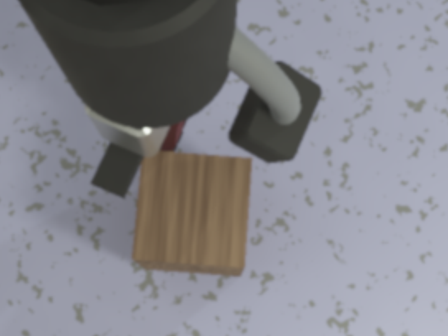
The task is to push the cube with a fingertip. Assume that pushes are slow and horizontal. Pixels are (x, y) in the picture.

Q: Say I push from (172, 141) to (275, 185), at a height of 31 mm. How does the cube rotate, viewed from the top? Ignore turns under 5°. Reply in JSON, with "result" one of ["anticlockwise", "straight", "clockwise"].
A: {"result": "clockwise"}
